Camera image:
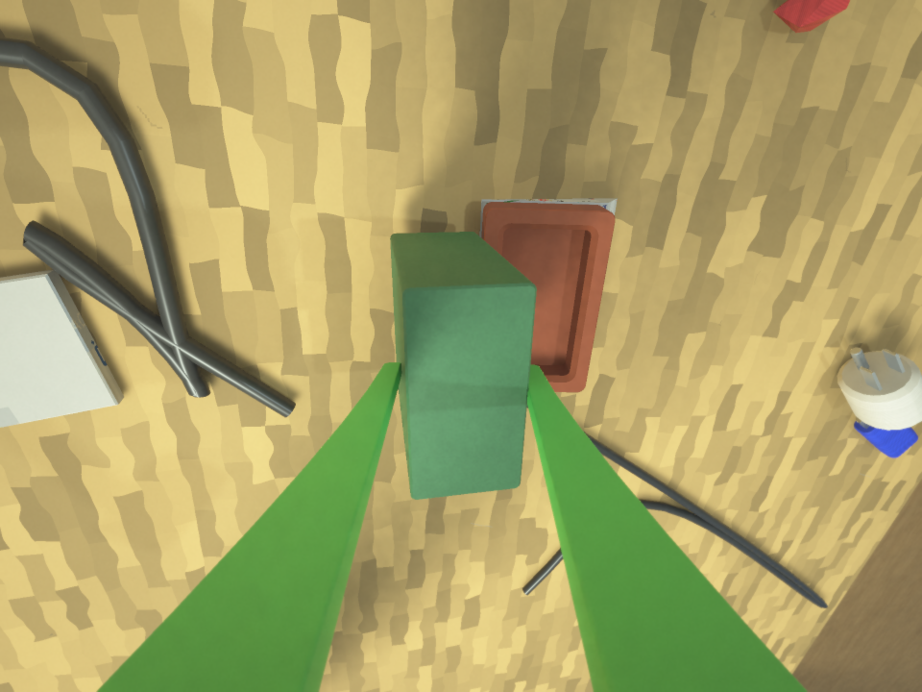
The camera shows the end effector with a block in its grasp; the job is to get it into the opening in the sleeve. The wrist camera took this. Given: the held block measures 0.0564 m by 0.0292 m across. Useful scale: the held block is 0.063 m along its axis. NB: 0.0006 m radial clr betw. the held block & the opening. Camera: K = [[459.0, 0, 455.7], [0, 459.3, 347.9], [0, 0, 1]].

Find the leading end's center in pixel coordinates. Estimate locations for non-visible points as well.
(434,312)
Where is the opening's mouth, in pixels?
(539,309)
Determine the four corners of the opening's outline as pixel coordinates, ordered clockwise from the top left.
(504,229), (593,231), (570,378), (493,376)
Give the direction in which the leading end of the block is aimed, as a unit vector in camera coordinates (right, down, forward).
[-0.17, -0.41, 0.90]
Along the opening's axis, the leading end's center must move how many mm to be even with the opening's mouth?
4.5 mm
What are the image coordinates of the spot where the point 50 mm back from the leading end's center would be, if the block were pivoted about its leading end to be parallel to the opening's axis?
(427,384)
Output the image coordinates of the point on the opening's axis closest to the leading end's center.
(542,314)
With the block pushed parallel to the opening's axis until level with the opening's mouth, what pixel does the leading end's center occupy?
(435,307)
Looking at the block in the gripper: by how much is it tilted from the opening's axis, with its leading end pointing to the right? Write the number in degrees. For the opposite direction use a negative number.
-10
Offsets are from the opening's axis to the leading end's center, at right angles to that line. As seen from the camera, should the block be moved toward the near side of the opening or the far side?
far
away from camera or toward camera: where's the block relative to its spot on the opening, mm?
toward camera, 8.0 mm
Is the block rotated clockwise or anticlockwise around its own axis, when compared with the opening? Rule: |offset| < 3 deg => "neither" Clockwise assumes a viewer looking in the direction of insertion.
neither
